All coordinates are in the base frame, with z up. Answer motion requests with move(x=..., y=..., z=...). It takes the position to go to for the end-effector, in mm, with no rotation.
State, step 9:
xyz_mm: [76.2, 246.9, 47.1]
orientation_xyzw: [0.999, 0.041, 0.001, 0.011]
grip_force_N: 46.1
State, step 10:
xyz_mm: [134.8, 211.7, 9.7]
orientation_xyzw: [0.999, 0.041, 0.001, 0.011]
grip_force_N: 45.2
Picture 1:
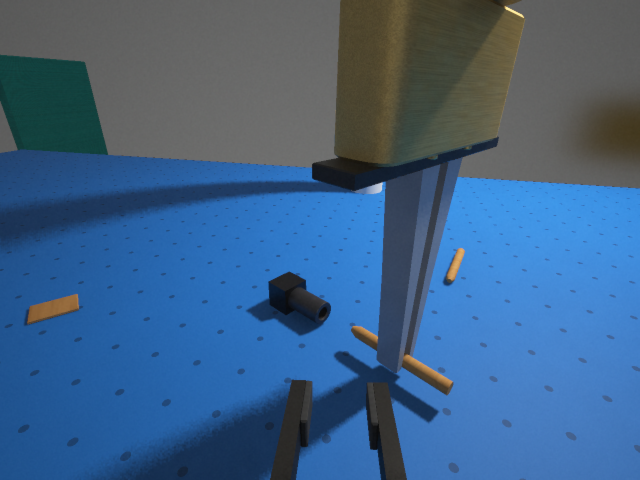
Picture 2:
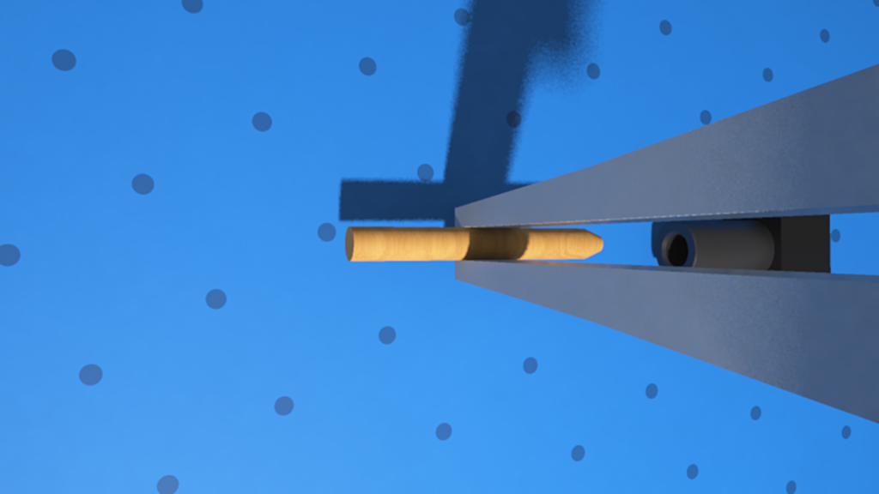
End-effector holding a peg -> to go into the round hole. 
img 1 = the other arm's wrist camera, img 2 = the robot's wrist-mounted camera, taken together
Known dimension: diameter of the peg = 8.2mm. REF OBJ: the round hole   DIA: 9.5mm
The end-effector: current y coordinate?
211.7
